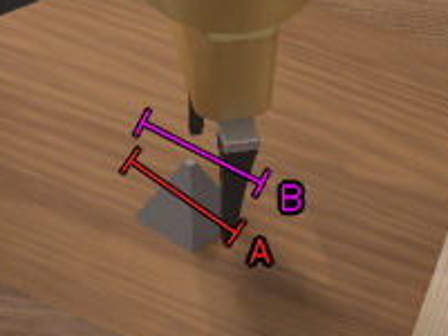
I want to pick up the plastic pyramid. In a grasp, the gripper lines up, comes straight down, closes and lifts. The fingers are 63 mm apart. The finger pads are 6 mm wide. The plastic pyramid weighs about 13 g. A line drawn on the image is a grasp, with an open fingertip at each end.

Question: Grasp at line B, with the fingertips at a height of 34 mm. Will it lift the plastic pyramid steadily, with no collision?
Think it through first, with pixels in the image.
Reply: Open fingertips: (142, 122) and (261, 183)
Way in: clear.
Between the pads: nothing. They close 5 mm short of it.
Answer: No
